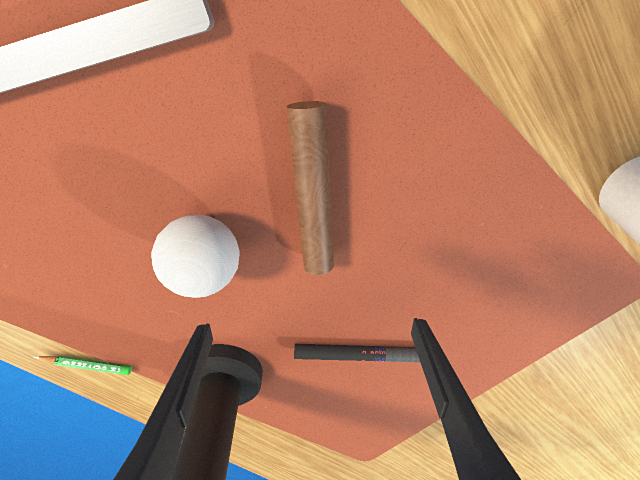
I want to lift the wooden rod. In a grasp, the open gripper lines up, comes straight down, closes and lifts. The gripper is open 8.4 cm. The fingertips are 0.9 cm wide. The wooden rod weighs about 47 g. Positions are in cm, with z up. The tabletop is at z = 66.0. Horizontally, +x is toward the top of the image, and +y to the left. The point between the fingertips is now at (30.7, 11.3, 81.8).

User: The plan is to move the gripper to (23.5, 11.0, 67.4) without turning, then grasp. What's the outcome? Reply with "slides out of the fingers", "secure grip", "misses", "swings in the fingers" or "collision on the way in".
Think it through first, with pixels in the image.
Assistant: Open fingertips: (267, 266) and (362, 264)
Their height above the table: 1.4 cm
Way in: clear.
The fingers overlap it by 1.3 cm from their tips.
Width at the pads: 2.6 cm
Once gripped, the pads press on it about 5° from head-on.
Weight: about 47 g
Center of mass: (313, 196), 6.7 cm horizontally from the middle of where it's gripped
The pads can hold that.
Answer: secure grip

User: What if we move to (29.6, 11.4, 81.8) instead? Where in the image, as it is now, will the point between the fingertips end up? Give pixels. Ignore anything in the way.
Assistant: (311, 346)
